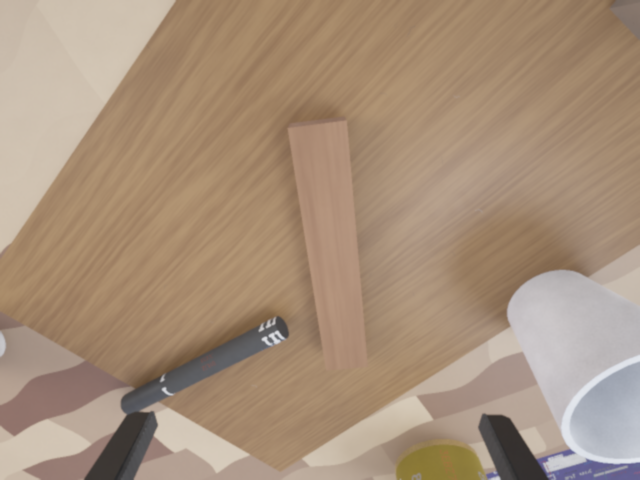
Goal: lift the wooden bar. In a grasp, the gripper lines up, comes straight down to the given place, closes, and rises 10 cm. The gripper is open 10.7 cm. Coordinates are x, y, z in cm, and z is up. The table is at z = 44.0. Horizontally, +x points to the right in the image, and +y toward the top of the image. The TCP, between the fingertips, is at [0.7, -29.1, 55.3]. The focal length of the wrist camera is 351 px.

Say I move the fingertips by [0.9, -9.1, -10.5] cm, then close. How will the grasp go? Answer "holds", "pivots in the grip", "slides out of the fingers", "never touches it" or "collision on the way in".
never touches it

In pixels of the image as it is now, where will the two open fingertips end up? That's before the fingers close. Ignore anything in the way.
[257, 370] and [407, 372]

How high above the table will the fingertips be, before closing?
0.8 cm

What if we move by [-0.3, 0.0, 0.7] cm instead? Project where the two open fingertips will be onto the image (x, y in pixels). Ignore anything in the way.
[139, 436] and [479, 439]

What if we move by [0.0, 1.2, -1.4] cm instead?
[166, 359] and [470, 362]
